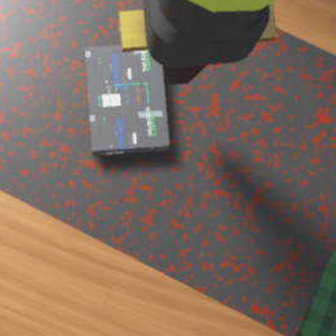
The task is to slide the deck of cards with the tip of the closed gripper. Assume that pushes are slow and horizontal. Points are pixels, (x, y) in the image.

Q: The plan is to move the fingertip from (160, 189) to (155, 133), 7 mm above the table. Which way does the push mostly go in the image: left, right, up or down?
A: up

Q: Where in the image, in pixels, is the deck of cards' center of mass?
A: (126, 98)

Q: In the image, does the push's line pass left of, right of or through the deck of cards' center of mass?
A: Right of it

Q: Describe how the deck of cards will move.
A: It slides, and turns counterclockwise by about 5° (seen from above).
